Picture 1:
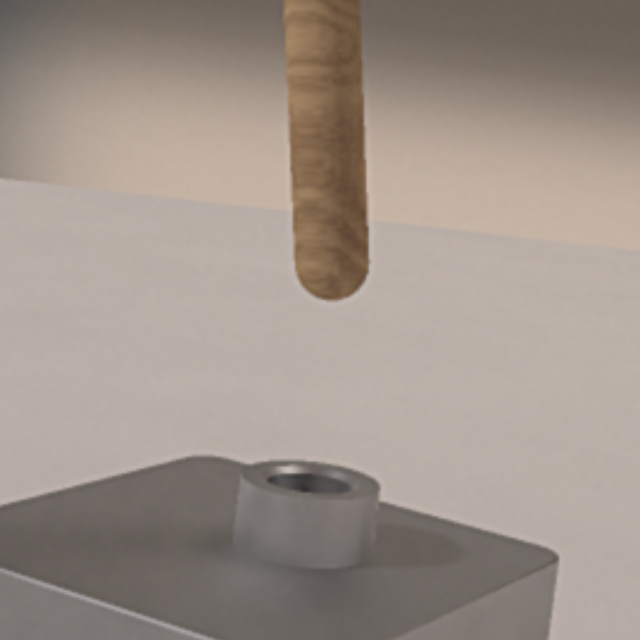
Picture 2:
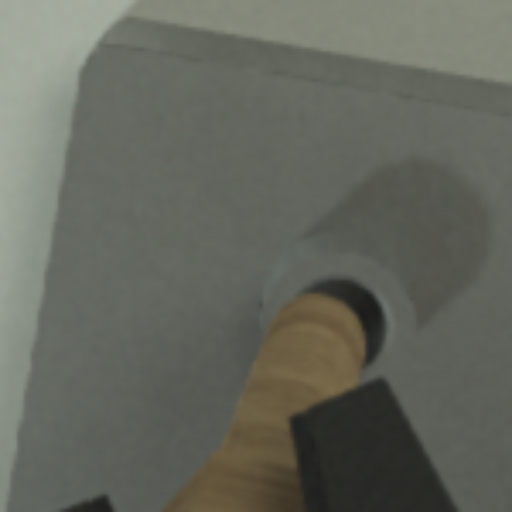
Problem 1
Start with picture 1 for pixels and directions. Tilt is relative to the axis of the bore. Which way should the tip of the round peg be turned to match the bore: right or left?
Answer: Left
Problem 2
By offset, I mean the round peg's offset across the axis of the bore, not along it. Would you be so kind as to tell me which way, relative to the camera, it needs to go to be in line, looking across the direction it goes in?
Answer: Toward the camera
